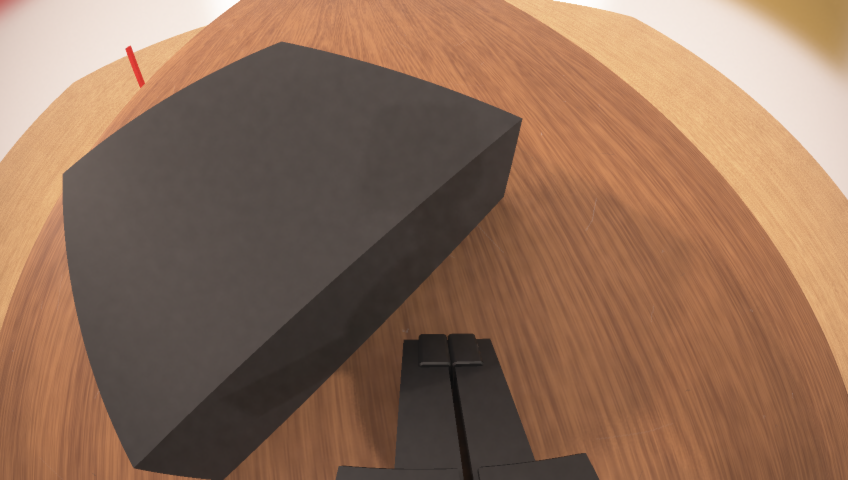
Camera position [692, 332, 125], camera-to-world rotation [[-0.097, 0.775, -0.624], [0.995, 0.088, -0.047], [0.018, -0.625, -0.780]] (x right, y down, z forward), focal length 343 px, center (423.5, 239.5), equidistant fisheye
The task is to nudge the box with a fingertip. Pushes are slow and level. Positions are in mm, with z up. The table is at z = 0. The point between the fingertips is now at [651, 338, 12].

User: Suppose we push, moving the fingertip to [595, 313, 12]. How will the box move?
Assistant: It slides, and turns counterclockwise by about 10° (seen from above).

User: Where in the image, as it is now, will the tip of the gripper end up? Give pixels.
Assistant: [398, 224]

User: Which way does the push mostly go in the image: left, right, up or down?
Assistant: up

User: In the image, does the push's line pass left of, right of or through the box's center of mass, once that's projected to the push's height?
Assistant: Right of it

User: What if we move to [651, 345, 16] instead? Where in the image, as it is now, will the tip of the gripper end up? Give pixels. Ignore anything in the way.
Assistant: [467, 351]
